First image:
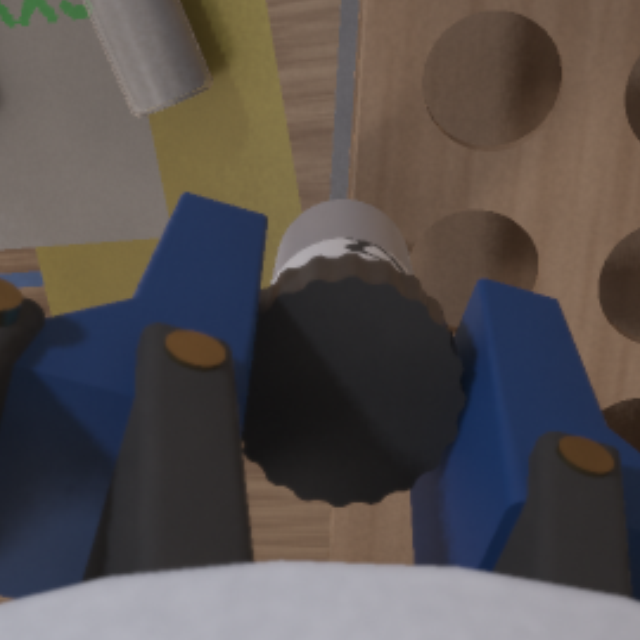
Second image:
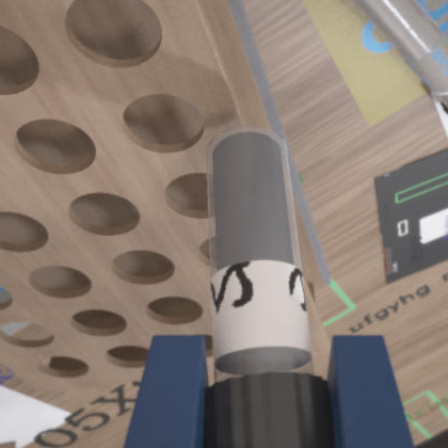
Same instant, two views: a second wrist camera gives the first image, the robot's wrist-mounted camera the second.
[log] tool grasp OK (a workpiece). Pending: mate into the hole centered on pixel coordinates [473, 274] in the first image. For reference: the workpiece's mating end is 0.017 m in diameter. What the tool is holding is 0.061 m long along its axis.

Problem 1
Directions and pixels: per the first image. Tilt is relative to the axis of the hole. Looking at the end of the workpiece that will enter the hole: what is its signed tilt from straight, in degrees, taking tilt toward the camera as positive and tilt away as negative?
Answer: -9°

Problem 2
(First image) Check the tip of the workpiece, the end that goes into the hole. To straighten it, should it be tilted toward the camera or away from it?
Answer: Toward the camera

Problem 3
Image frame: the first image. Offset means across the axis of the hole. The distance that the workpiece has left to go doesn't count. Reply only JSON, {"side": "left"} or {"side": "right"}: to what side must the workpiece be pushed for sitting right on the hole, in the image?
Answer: {"side": "right"}

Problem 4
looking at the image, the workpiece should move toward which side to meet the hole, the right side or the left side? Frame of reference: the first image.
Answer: the right side

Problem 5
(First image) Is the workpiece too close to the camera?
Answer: Yes.

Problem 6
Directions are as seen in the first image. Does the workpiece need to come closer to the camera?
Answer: No.

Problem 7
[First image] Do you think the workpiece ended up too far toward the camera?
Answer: Yes
